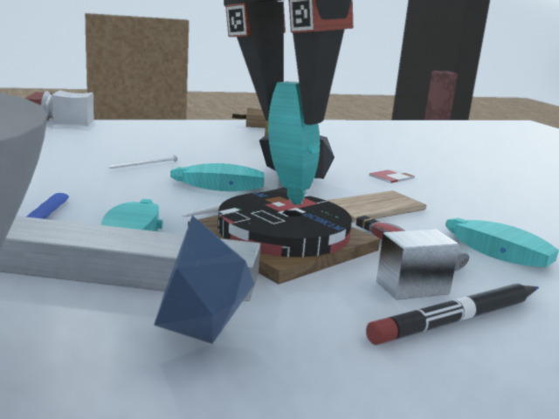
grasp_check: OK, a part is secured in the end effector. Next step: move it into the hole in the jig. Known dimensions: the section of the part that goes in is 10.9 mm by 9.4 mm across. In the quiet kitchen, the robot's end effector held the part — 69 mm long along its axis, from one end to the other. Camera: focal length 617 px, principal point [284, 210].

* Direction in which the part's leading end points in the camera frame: [0.06, 0.95, 0.31]

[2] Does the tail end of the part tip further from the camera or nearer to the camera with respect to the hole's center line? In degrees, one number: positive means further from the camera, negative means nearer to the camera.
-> 1
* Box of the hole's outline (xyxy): [283, 210, 301, 216]

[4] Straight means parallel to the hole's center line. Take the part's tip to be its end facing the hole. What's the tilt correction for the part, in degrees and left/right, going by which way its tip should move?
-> 8° left

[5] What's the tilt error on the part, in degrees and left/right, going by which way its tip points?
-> 8° right
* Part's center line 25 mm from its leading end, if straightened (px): [301, 161]
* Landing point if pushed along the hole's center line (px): [296, 214]
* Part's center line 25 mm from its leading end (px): [295, 161]
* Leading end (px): [297, 203]
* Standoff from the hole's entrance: 7 mm
